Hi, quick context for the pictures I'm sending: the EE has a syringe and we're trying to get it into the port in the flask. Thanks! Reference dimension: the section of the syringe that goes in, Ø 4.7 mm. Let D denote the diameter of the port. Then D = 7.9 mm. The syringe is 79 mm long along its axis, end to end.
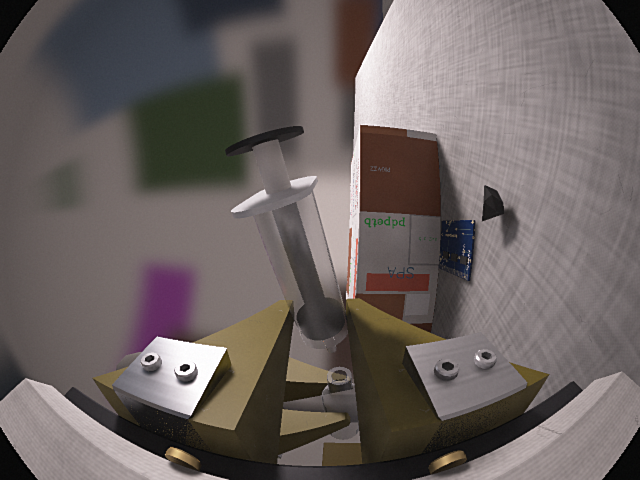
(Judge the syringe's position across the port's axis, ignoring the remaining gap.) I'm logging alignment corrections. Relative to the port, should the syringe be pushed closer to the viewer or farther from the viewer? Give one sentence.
It should be pushed farther from the viewer.

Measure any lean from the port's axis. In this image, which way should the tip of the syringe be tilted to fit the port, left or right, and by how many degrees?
Left, 9 degrees

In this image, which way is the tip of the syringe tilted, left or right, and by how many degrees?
Right, 9 degrees

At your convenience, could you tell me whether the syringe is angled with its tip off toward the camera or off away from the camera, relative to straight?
Away

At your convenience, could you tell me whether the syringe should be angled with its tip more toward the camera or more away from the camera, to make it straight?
Toward

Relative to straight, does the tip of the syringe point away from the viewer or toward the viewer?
away

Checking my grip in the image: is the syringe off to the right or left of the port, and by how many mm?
Left, 2.1 mm

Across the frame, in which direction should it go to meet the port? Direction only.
right

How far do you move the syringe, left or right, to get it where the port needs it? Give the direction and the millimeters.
2.1 mm right
